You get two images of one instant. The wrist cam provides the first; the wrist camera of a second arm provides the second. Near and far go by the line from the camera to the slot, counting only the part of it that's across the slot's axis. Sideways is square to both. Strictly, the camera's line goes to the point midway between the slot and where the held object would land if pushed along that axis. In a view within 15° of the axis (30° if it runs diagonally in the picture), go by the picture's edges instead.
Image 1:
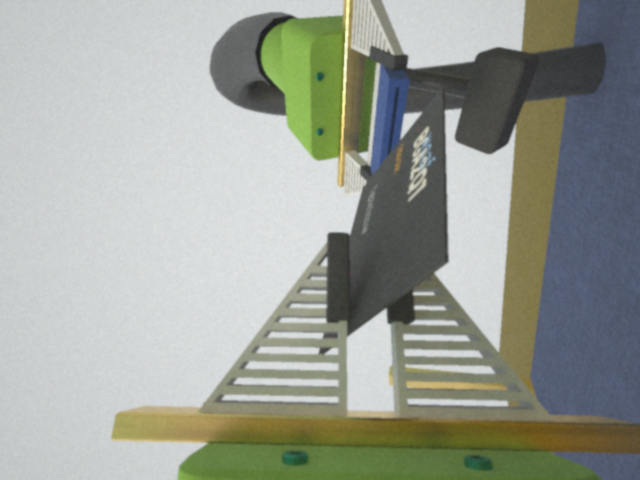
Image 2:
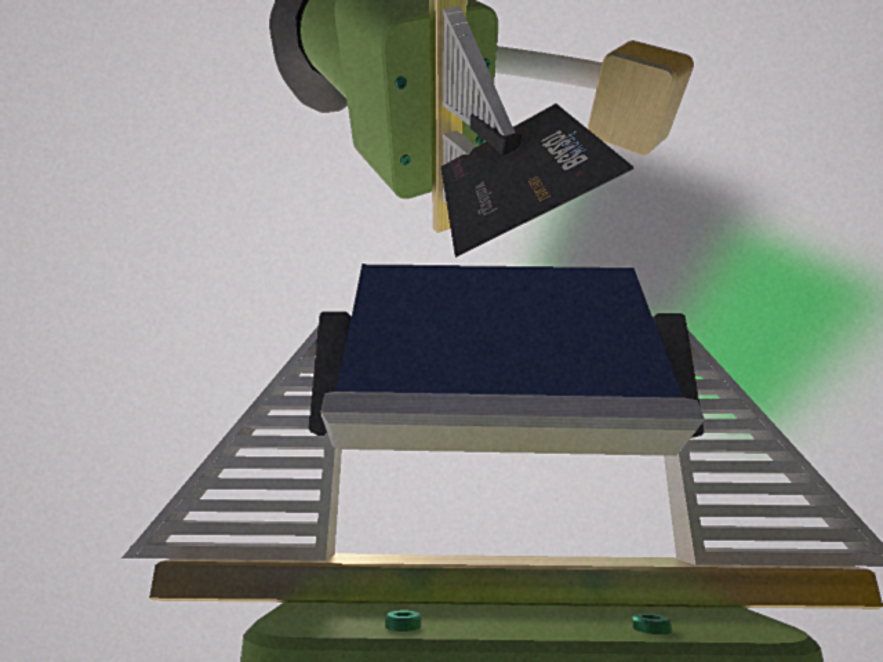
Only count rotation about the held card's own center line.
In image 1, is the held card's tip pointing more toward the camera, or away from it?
away
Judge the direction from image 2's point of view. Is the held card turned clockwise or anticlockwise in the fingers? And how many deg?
27.4° anticlockwise
